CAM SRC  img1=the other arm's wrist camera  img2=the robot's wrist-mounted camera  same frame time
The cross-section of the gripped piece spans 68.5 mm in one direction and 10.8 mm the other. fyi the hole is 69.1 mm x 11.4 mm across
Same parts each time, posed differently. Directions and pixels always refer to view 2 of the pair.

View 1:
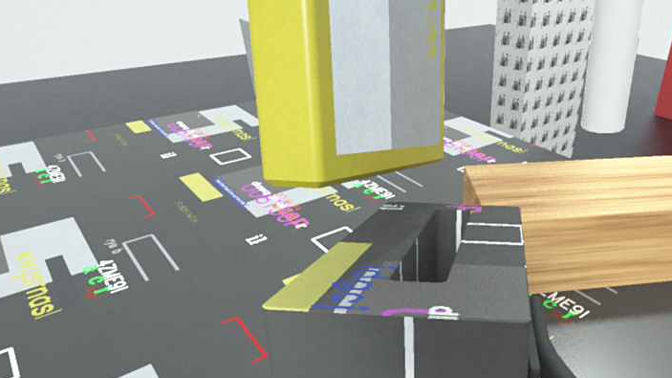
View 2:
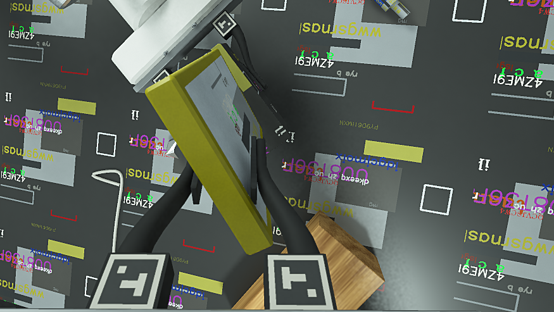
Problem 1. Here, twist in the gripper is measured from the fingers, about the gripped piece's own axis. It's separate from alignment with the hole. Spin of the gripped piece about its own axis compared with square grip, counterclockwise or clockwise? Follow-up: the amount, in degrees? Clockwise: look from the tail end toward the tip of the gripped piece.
28° counterclockwise
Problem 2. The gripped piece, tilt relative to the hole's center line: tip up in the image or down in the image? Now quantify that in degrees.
2° up
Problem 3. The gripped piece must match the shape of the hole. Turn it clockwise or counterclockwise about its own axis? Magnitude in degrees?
9° counterclockwise
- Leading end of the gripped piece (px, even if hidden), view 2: (234, 93)
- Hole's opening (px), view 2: (235, 113)
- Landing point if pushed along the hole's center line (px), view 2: (236, 90)

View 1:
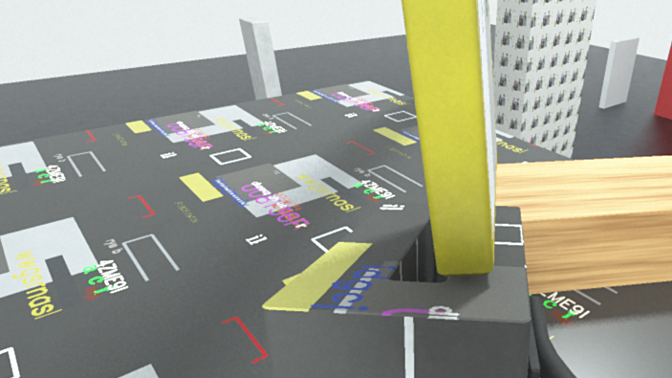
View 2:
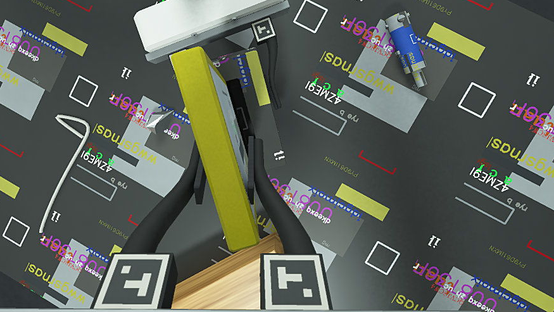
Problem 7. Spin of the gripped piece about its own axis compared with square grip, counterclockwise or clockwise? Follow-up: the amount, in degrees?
16° counterclockwise
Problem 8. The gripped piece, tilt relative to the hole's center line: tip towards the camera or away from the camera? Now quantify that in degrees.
13° away
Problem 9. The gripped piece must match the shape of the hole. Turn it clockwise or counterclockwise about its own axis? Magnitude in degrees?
1° clockwise
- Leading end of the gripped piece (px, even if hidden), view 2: (231, 126)
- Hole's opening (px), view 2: (243, 123)
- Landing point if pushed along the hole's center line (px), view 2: (231, 122)

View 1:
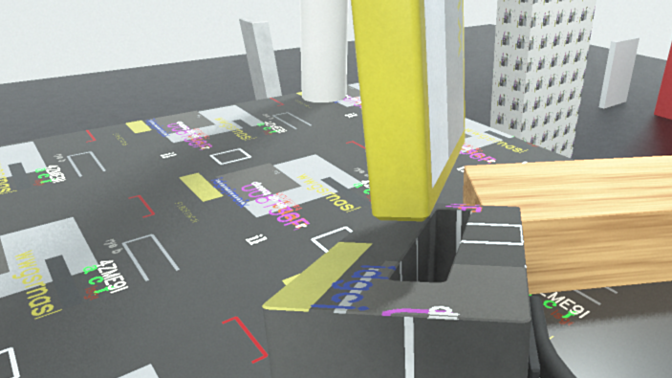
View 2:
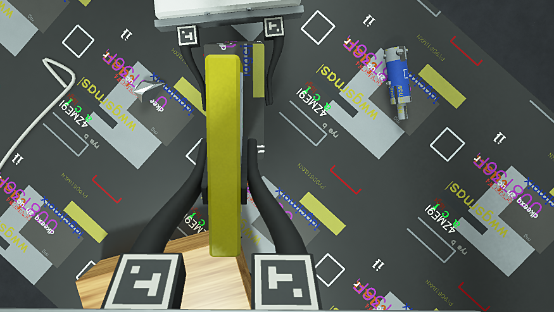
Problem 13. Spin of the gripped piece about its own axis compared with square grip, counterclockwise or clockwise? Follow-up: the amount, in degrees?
0°
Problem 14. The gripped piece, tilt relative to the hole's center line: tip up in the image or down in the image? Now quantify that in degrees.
7° down
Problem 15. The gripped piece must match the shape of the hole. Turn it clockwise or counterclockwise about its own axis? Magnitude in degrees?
1° counterclockwise
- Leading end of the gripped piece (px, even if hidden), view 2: (235, 112)
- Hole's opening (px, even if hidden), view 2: (234, 109)
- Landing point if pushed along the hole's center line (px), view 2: (236, 107)
